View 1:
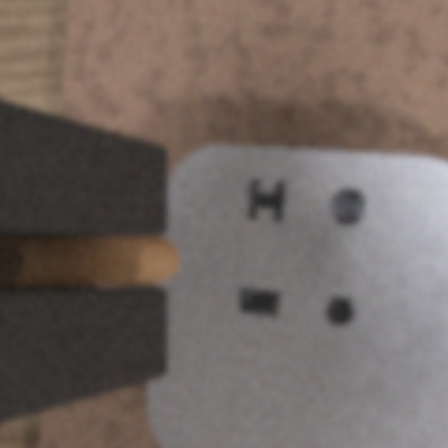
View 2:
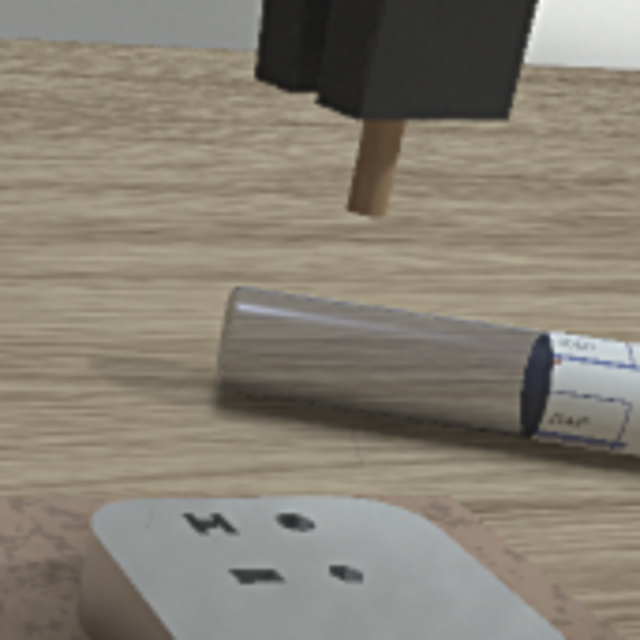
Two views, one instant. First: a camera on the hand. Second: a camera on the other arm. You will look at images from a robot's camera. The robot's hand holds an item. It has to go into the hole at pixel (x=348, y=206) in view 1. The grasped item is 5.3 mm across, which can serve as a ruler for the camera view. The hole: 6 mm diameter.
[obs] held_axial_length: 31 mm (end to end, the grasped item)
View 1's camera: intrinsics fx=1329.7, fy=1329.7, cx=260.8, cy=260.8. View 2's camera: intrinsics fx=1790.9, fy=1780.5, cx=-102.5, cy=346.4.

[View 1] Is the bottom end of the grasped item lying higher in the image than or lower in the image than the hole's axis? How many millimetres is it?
Lower, 7.0 mm
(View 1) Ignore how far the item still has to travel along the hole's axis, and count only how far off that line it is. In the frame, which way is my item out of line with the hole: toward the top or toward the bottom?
bottom
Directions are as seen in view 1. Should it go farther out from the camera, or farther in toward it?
Farther in toward the camera, 4.2 mm.
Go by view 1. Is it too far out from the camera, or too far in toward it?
Too far out from the camera, 4.2 mm.
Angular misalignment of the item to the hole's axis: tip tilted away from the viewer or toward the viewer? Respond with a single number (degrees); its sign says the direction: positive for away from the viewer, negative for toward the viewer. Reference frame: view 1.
0
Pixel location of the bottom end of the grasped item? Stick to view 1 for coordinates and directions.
[160, 259]
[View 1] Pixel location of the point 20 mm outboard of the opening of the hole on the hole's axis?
[295, 204]
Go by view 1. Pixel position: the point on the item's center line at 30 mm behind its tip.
[10, 262]
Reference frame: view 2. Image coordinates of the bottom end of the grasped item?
[366, 211]
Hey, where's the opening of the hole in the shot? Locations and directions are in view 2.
[295, 522]
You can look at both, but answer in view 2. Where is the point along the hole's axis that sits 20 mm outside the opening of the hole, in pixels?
[321, 398]
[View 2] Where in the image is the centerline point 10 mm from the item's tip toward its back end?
[381, 139]
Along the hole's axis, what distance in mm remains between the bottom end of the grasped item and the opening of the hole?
50.3 mm
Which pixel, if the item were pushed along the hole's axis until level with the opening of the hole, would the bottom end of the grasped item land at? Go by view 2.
[295, 545]
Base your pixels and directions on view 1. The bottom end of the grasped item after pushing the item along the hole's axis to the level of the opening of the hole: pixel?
[322, 252]
